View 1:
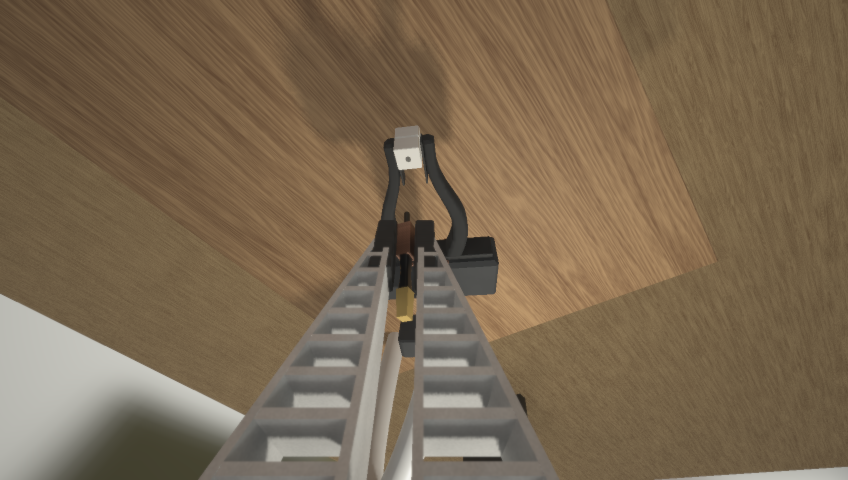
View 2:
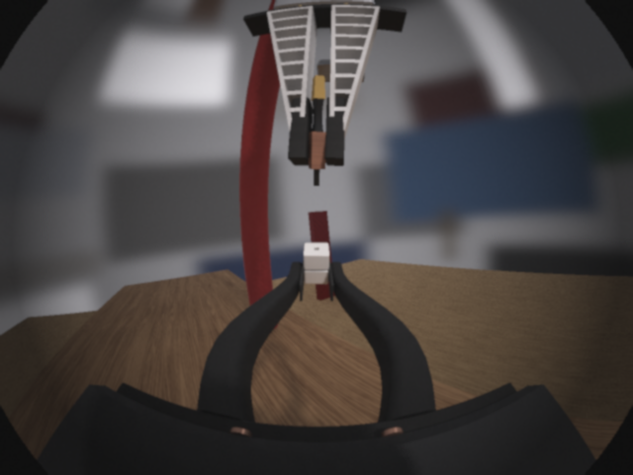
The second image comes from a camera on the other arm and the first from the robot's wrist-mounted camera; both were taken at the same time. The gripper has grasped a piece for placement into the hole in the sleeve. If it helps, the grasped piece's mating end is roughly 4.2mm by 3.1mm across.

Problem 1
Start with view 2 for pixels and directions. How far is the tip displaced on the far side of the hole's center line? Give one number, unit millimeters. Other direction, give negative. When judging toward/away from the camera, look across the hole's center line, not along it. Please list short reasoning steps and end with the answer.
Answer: View 2: tip at [316, 185], hole at [316, 248]
View 1: tip at [407, 213], hole at [408, 159]
Let g be the gap along the axis, d the offset away from view 2's camera, and s the offset to the right in view 2
s ≈ 0.0 mm
In view 2 it looks 35.9 mm out along the axis: 0.88 g + 0.48 d = 35.9
In view 1 it looks 30.6 mm out along the axis: 0.67 g - 0.73 d - 0.15 s = 30.6
Solving: g = 42.4 mm, d = -3.0 mm
Answer: -3.0
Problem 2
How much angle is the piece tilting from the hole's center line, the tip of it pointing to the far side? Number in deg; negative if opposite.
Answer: -3
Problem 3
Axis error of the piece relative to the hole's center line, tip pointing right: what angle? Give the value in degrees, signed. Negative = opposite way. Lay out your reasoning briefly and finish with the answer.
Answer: Tip at [316, 185]
50 mm back along its center line: [318, 99]
If it were straight, that would be at [316, 98]
The difference has a component of 1.7 px right
At about 1.85 px/mm, that's 1.7 / 1.85 = 0.9 mm
Its tail end leans asin(0.9 / 50) = 1° that way, so its tip points left
Answer: -1
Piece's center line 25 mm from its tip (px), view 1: [406, 249]
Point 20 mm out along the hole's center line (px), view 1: [407, 181]
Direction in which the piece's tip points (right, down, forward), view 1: [-0.01, -0.81, 0.59]
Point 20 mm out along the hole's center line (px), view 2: [316, 220]
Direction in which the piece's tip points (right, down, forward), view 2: [-0.02, 0.92, 0.38]
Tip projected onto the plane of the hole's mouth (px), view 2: [316, 251]
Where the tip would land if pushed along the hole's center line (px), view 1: [408, 162]
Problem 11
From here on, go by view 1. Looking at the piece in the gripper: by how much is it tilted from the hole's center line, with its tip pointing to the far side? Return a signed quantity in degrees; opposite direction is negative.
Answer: 3
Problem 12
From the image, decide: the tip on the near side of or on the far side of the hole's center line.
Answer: Far side
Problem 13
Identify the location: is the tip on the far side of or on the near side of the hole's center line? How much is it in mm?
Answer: 3.0 mm to the far side
